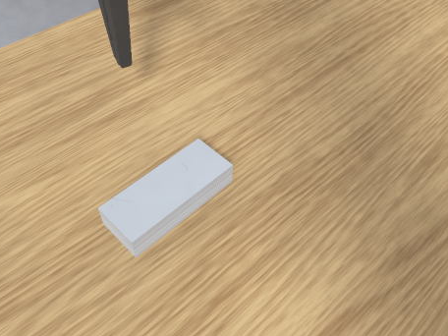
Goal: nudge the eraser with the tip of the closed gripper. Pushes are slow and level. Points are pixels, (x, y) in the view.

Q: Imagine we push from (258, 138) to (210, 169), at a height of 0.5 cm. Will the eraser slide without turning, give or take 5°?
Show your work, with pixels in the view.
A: In the view, it goes mostly left.
The center of mass is at (169, 193).
The push's line passes through the center of mass.
Pushing left, through the center of mass, slides it with almost no turn.
Answer: Yes
